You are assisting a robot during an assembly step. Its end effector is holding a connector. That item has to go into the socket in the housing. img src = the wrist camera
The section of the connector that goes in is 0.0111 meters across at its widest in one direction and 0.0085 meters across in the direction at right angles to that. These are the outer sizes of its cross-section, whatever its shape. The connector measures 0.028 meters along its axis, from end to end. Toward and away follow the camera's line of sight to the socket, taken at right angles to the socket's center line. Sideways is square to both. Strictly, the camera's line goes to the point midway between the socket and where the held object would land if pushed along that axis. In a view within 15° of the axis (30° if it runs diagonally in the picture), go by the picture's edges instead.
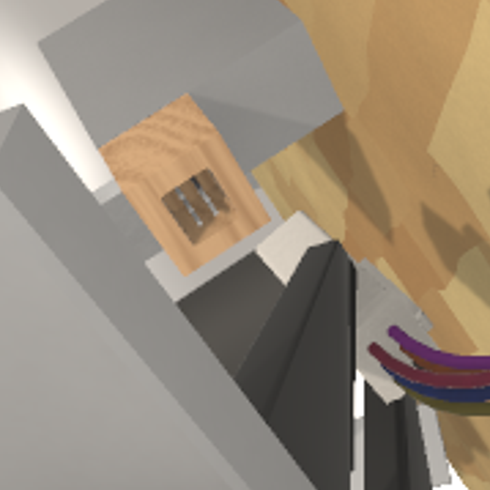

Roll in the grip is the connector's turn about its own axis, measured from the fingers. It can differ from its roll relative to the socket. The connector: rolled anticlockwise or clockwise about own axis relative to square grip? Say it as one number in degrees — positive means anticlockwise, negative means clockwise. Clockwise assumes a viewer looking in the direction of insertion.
+7

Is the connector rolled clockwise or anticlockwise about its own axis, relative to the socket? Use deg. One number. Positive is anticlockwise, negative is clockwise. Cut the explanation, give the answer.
+7

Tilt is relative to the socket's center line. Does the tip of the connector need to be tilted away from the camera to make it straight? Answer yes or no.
no

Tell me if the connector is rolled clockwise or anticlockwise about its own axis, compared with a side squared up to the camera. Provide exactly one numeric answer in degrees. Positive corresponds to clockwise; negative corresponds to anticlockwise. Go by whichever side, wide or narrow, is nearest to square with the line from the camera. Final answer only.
+3

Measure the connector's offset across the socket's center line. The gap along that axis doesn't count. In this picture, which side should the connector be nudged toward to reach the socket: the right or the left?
It should be nudged toward the left.

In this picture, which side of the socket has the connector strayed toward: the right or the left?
It has strayed toward the right.

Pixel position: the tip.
(298, 253)

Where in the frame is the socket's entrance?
(201, 207)

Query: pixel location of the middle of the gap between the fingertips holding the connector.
(360, 306)

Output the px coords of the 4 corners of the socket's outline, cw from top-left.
(159, 197), (208, 166), (240, 217), (194, 247)

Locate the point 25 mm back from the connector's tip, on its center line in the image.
(381, 339)

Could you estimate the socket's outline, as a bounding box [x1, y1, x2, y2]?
[159, 166, 240, 247]

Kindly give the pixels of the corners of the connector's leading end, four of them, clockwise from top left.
(252, 248), (300, 207), (341, 258), (296, 297)

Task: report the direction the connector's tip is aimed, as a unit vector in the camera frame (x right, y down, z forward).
[-0.45, -0.41, 0.79]

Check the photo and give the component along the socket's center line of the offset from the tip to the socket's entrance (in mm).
21.8 mm

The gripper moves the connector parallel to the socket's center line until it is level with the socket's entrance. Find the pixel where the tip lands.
(241, 181)

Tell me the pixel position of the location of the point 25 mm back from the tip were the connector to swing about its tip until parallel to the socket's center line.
(381, 360)
